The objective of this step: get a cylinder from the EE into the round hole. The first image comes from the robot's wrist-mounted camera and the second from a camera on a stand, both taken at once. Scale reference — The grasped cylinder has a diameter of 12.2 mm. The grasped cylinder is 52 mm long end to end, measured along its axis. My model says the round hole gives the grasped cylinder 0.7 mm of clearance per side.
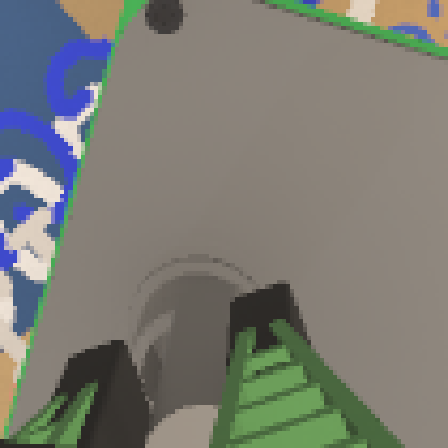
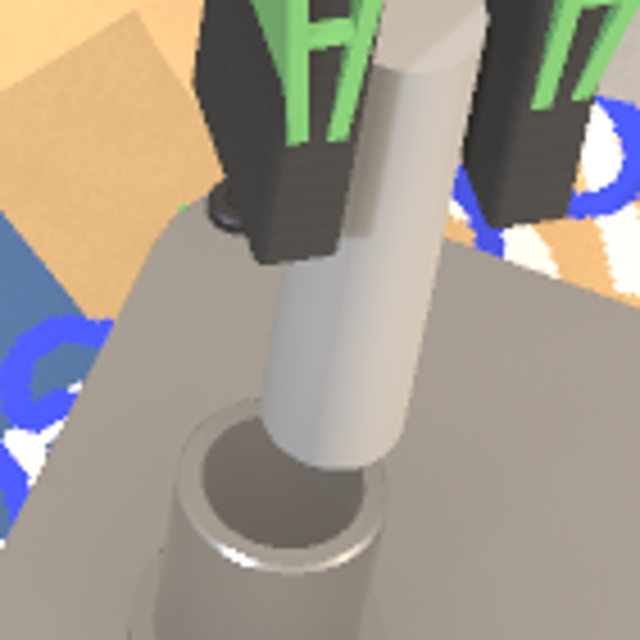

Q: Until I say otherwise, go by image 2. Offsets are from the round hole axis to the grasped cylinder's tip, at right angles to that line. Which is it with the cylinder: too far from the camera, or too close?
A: Too far from the camera, 7.3 mm.
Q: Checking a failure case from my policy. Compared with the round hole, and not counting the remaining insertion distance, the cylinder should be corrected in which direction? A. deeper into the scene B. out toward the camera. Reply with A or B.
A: B
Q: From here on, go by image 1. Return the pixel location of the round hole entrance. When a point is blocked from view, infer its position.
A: (191, 373)
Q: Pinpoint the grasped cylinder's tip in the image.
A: (217, 324)
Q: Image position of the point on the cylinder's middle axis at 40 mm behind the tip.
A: (207, 425)
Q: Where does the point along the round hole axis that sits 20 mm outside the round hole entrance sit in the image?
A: (184, 422)
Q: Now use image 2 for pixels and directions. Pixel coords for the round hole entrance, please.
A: (283, 481)
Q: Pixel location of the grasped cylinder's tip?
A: (331, 410)
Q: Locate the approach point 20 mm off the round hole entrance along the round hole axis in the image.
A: (310, 335)
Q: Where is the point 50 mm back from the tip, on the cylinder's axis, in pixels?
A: (406, 24)
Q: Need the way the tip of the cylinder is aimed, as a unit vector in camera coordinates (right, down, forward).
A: [-0.02, 0.66, 0.75]
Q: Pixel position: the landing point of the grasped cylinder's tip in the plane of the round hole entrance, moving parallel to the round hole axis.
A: (330, 418)
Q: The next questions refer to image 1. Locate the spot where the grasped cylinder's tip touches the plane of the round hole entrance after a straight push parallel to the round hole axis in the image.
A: (217, 322)
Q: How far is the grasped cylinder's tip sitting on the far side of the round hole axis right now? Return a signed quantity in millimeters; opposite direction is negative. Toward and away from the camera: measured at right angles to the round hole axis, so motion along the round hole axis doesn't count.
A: -7.4
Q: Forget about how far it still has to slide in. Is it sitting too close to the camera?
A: Yes
